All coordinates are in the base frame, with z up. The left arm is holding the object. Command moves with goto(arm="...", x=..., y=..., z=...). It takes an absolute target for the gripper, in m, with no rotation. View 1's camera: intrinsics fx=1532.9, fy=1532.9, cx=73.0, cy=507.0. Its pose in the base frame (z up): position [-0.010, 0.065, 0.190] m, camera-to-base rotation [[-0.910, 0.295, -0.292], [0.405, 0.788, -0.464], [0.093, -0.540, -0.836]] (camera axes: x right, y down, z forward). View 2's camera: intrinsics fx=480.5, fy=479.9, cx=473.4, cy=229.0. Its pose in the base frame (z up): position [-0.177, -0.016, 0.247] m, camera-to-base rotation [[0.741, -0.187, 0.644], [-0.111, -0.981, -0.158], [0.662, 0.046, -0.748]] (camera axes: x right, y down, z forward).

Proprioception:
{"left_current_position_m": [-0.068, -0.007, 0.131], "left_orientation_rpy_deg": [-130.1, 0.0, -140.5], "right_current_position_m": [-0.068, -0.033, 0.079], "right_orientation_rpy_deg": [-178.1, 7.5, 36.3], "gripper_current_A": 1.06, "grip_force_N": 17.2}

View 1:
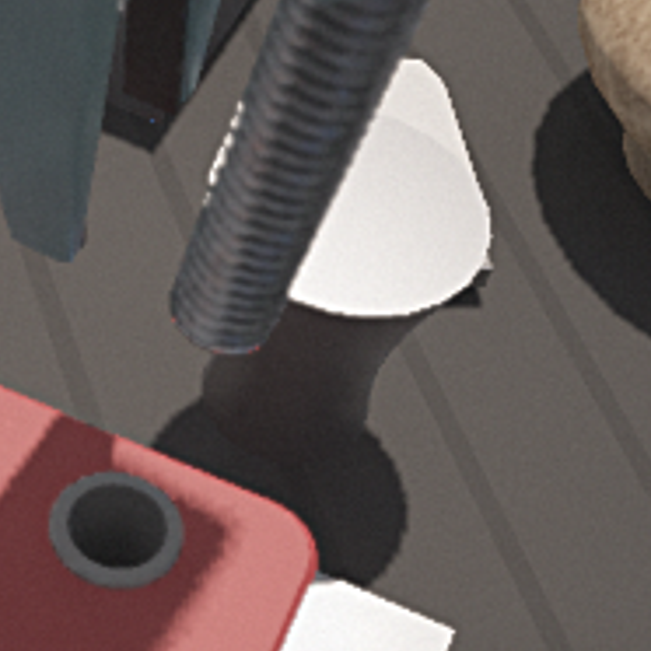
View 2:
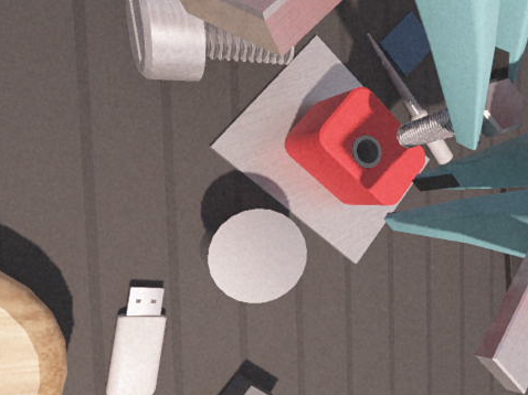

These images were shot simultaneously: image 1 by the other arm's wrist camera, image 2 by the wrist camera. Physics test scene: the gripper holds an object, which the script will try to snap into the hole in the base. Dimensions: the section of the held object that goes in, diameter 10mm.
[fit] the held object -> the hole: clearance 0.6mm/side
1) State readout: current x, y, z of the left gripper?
[-0.068, -0.007, 0.131]
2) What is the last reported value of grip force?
17.2 N
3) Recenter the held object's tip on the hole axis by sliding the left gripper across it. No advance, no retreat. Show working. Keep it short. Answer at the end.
Now at [-0.068, -0.007, 0.131]
Move by [0.004, -0.003, 0.000]
x: -0.068 + 0.004 = -0.064
y: -0.007 - 0.003 = -0.010
z: 0.131 + 0.000 = 0.131
Answer: goto(arm="left", x=-0.064, y=-0.010, z=0.131)
